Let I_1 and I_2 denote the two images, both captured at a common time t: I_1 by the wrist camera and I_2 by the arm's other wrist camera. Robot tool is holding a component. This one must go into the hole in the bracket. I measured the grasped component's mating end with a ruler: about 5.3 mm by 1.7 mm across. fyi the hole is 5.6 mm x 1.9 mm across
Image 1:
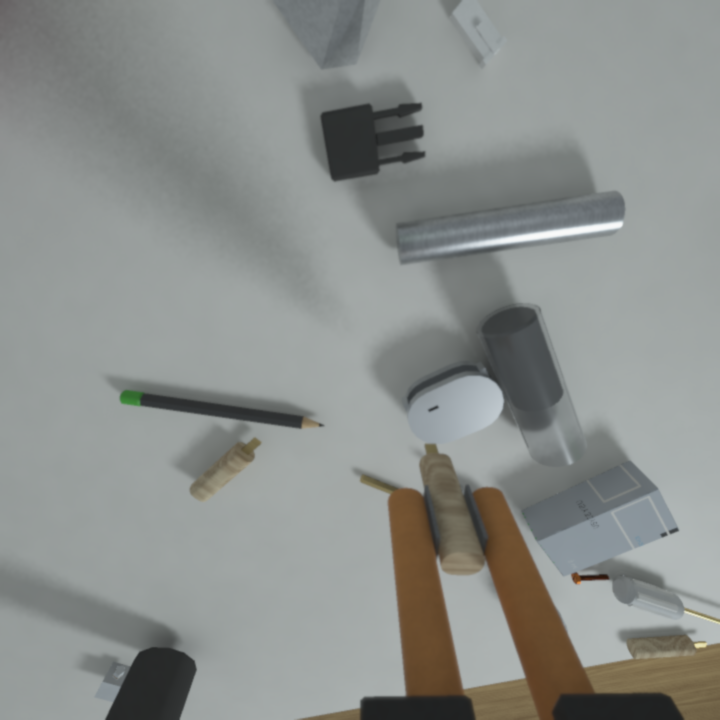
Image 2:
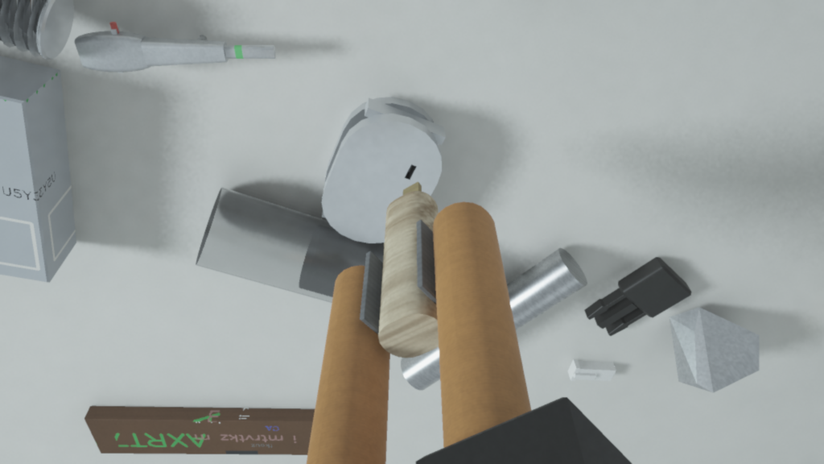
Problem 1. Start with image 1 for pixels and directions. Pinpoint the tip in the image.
(430, 444)
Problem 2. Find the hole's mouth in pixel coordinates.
(433, 408)
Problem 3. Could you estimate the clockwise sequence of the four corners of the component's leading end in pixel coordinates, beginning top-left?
(424, 443), (436, 443), (435, 446), (424, 445)
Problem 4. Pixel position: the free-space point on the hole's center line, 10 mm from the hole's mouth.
(437, 420)
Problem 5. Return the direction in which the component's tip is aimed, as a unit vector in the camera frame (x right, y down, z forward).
[-0.01, -0.46, 0.89]
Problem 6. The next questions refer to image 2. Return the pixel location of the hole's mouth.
(410, 172)
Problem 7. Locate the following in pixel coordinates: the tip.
(412, 187)
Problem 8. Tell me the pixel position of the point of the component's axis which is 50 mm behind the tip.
(412, 311)
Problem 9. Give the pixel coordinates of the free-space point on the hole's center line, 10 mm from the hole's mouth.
(411, 189)
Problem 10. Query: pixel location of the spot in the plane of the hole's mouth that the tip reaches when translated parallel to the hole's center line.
(409, 151)
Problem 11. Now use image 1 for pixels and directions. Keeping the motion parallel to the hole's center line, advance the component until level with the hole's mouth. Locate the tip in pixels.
(423, 419)
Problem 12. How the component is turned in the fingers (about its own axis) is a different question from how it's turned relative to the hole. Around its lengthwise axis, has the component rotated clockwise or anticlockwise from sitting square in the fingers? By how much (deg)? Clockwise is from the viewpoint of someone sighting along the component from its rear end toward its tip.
Clockwise, 4.2°
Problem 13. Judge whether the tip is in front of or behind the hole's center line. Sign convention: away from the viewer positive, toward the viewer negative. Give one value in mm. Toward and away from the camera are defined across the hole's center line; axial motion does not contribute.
4.6
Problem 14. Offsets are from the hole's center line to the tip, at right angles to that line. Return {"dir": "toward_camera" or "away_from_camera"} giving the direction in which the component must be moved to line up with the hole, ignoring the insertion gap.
{"dir": "toward_camera"}
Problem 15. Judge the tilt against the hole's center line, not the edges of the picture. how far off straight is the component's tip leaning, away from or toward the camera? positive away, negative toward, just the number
-2.3°
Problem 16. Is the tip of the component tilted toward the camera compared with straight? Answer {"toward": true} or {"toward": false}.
{"toward": true}
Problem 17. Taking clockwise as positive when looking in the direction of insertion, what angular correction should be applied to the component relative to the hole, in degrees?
-32.7°
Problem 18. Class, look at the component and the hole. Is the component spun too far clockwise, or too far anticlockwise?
clockwise
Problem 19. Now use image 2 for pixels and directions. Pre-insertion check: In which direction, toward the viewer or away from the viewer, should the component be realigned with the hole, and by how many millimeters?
Away from the viewer, 7.9 mm
